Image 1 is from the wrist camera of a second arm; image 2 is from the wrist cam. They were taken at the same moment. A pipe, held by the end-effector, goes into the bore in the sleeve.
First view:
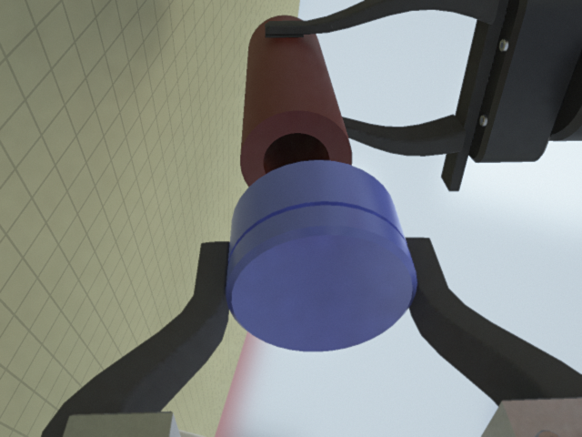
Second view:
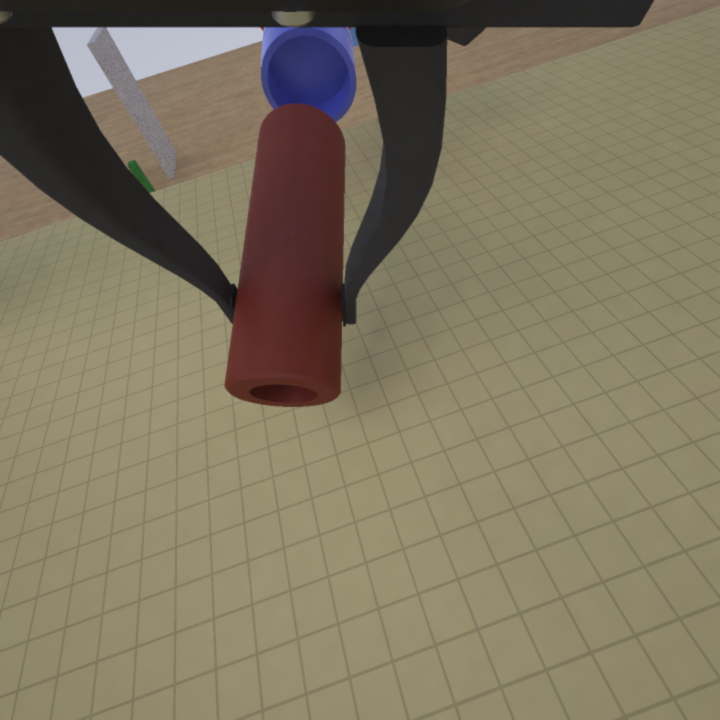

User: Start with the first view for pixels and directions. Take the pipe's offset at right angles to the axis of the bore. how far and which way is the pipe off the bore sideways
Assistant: 3.1 mm left
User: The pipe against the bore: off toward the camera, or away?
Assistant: away
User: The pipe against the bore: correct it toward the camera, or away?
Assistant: toward the camera
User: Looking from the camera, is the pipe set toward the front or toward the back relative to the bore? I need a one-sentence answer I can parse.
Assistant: It is set toward the back.
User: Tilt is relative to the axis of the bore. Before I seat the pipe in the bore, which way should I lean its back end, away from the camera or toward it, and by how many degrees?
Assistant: Toward the camera, by 3.8 degrees.
